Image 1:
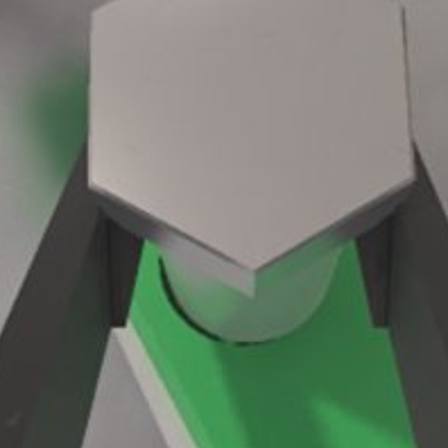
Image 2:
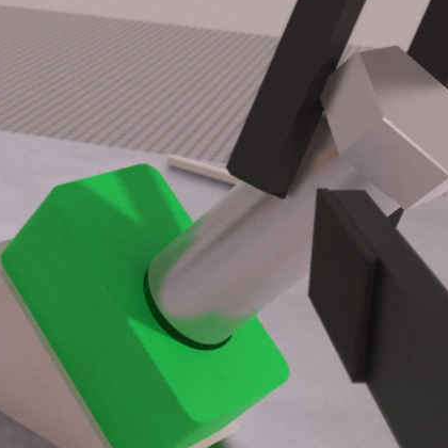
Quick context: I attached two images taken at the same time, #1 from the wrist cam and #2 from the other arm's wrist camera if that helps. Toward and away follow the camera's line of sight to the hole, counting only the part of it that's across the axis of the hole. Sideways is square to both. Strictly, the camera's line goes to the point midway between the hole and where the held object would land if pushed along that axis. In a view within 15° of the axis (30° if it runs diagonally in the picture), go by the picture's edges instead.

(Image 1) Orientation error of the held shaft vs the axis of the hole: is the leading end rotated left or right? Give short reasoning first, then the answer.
Leading end at [250, 259]
50 mm back along its center line: [250, 185]
If it were straight, that would be at [282, 178]
The difference has a component of 31.8 px left
At about 6.95 px/mm, that's 31.8 / 6.95 = 4.6 mm
Its back end leans asin(4.6 / 50) = 5° that way, so its leading end points right
Answer: right

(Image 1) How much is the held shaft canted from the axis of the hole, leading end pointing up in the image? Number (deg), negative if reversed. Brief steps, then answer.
Leading end at [250, 259]
50 mm back along its center line: [250, 185]
If it were straight, that would be at [282, 178]
The difference has a component of 8.0 px down in the image
At about 6.66 px/mm, that's 8.0 / 6.66 = 1.2 mm
Its back end leans asin(1.2 / 50) = 1° that way, so its leading end points up in the image
Answer: 1

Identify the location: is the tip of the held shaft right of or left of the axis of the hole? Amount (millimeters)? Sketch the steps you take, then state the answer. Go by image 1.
Leading end at [250, 259], hole at [242, 262]
Gap along the axis ≈ 2.6 mm
Pushed straight in, it lands at [248, 263]
Its miss has a component of 6.3 px right
Scale that way ≈ 5.32 px/mm
Offset = 6.3 / 5.32 = 1.2 mm
Answer: right, 1.2 mm
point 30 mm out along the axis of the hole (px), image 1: [258, 219]
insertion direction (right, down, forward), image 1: [-0.11, 0.30, 0.95]
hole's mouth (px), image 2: [190, 302]
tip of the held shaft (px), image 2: [191, 296]
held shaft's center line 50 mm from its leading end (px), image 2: [312, 197]
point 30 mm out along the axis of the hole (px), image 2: [251, 245]
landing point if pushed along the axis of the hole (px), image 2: [186, 301]

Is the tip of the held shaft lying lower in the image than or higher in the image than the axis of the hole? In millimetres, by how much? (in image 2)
higher, 0.8 mm
